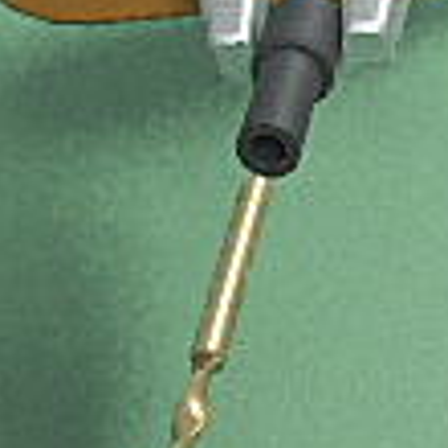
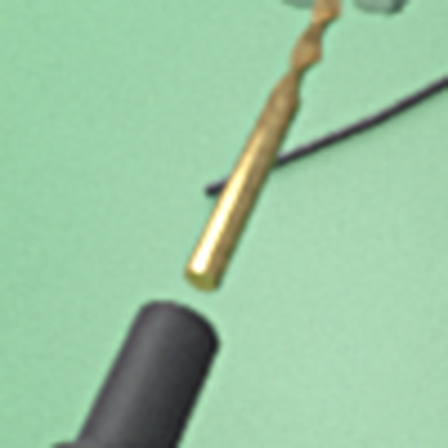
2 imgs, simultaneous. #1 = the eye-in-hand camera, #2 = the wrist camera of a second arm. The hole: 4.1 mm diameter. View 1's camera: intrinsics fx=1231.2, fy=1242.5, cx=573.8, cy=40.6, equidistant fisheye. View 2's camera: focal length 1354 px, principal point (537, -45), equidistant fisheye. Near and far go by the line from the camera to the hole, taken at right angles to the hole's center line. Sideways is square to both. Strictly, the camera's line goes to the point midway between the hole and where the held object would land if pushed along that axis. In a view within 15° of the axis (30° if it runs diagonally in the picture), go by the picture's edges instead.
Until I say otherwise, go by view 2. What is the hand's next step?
It's lined up and straight, so push it straight in.
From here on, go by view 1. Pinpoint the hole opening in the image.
(267, 151)
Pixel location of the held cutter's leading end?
(257, 185)
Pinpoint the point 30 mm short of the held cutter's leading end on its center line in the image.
(196, 398)
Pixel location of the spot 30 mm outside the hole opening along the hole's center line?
(210, 348)
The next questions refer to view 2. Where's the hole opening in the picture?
(177, 332)
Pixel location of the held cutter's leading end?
(201, 281)
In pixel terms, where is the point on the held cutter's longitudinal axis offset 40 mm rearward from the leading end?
(323, 20)
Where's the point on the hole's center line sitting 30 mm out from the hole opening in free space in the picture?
(280, 110)
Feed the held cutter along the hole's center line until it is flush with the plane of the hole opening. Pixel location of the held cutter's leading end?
(177, 332)
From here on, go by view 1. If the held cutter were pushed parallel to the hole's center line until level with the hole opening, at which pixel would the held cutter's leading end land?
(267, 151)
